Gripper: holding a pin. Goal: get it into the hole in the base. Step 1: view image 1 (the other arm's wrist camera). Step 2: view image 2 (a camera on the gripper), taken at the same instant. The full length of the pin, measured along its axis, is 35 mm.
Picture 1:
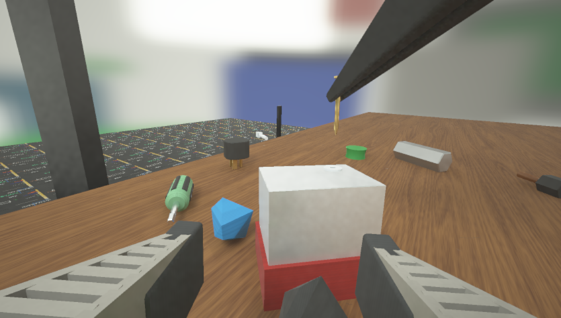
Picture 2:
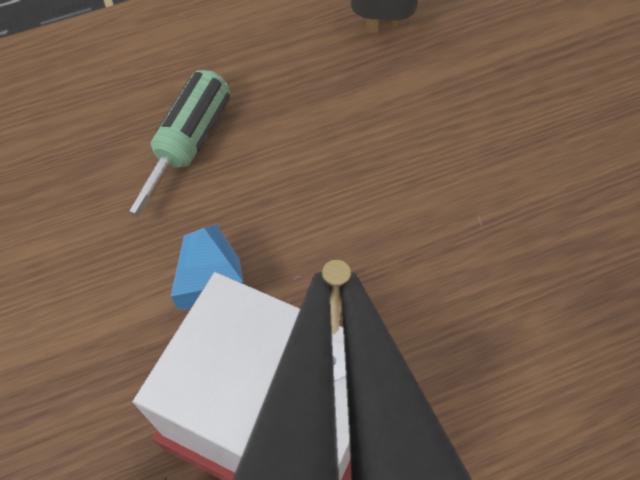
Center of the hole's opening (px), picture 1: (332, 167)
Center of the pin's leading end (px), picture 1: (335, 135)
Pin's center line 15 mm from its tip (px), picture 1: (337, 110)
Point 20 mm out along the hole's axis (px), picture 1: (334, 136)
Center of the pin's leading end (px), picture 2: (333, 334)
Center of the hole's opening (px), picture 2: (330, 360)
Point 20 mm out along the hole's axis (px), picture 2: (331, 334)
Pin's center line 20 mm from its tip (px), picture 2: (335, 301)
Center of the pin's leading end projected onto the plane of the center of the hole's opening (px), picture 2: (332, 361)
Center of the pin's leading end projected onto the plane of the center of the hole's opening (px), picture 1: (333, 167)
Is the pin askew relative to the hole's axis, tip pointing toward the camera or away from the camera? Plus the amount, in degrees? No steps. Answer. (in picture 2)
0 degrees
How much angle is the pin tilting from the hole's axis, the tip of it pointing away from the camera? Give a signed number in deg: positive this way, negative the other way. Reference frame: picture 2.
0
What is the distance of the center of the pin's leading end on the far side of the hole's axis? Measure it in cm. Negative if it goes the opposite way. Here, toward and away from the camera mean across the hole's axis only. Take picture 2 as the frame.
-0.02
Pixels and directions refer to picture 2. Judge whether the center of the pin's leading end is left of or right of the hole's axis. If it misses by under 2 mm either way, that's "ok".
ok
